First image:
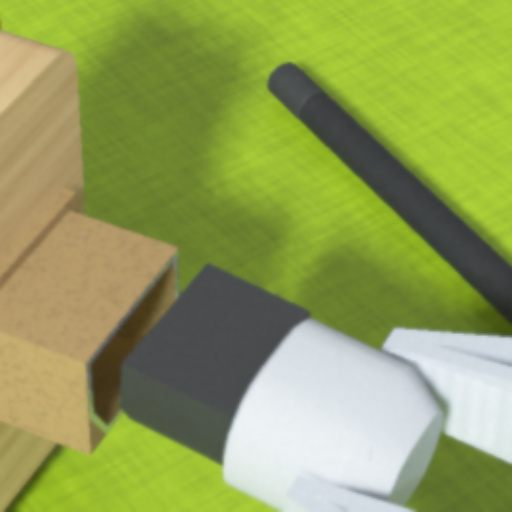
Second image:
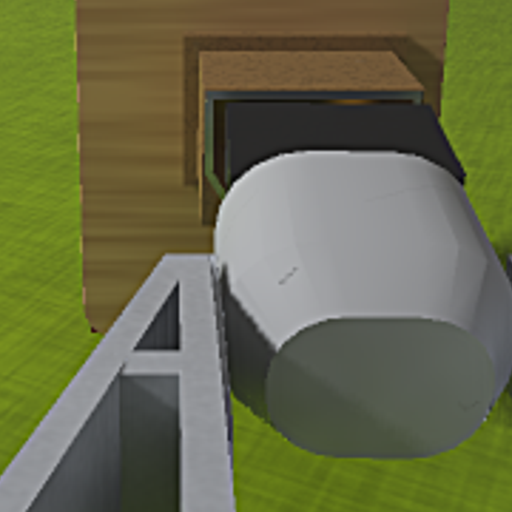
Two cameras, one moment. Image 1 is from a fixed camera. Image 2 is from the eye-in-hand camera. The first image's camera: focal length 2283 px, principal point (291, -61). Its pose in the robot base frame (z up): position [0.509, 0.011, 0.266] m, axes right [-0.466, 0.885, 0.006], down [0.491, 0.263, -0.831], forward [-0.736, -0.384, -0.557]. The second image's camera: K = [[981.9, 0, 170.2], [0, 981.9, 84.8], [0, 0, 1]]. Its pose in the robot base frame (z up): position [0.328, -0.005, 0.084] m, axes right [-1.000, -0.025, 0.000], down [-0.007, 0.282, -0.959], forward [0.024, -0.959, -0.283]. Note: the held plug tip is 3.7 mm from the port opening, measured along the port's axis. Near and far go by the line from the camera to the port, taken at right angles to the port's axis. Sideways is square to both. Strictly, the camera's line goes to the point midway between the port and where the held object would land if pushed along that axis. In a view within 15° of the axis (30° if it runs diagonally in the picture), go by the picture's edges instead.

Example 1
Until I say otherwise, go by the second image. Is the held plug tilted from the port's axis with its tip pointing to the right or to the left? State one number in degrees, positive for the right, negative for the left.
+4
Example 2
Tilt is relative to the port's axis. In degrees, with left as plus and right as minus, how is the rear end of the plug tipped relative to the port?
+4°
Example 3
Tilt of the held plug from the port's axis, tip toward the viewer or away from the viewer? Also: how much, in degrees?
6° toward
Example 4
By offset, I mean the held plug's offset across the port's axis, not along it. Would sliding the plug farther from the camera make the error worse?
No
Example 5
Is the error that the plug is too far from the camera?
No
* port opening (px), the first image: (135, 350)
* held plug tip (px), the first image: (161, 347)
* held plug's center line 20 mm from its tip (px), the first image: (288, 409)
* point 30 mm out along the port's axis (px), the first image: (330, 420)
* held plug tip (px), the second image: (323, 159)
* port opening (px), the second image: (310, 159)
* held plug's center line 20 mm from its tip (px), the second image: (347, 256)
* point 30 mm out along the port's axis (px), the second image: (357, 278)
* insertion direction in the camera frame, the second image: [0.00, -0.28, 0.96]
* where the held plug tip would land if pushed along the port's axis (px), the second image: (319, 148)
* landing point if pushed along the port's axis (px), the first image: (138, 338)
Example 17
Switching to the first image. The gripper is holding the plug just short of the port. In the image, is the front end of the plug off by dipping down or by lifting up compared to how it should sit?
up
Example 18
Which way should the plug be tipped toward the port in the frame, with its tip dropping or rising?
dropping
